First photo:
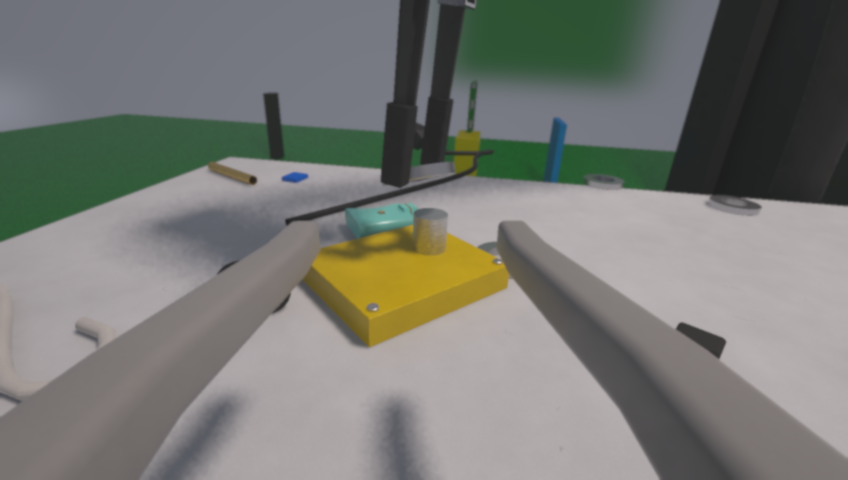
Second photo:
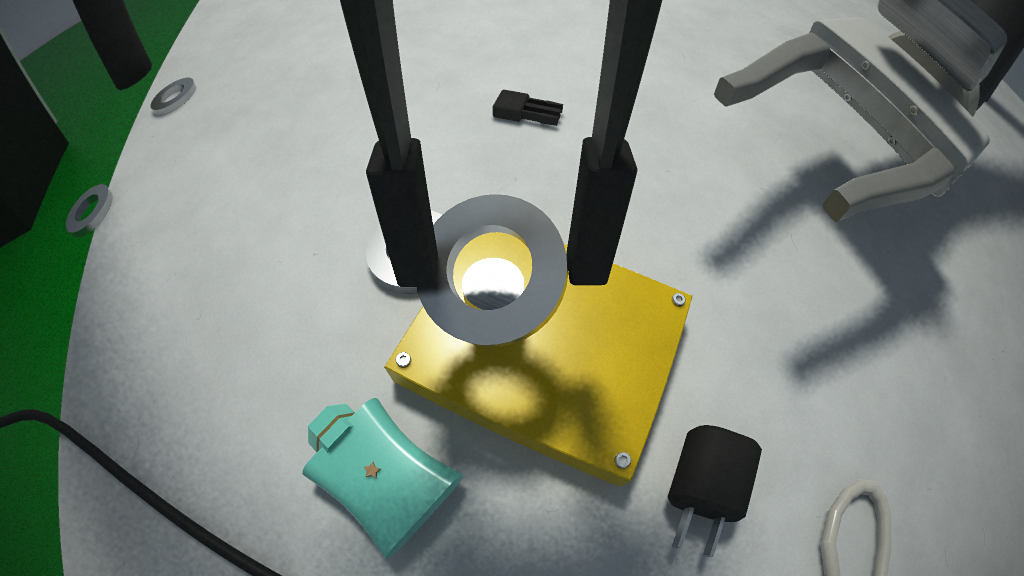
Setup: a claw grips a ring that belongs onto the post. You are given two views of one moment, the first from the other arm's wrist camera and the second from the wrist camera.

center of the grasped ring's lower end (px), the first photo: [419, 180]
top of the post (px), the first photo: [430, 213]
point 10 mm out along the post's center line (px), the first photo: [431, 197]
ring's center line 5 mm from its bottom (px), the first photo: [417, 171]
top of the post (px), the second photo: [493, 283]
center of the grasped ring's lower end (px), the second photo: [493, 272]
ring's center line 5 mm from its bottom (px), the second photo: [489, 267]
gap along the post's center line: 2.0 cm
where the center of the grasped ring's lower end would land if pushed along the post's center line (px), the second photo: [494, 305]
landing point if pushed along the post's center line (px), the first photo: [417, 211]
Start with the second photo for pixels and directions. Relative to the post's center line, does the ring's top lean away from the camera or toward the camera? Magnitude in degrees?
toward, 19°
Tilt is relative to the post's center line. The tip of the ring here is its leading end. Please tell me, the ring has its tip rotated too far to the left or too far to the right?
Too far to the right.
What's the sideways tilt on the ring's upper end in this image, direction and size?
Left, 12°
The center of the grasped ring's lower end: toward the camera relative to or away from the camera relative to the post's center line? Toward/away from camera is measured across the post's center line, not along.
toward
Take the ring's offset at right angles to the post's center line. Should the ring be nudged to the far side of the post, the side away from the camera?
Yes
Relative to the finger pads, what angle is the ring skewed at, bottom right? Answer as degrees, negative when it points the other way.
11
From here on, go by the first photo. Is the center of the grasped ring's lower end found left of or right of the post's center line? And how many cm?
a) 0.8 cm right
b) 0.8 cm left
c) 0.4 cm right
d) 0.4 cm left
b
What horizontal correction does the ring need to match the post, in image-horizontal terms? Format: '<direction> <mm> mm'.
right 8 mm
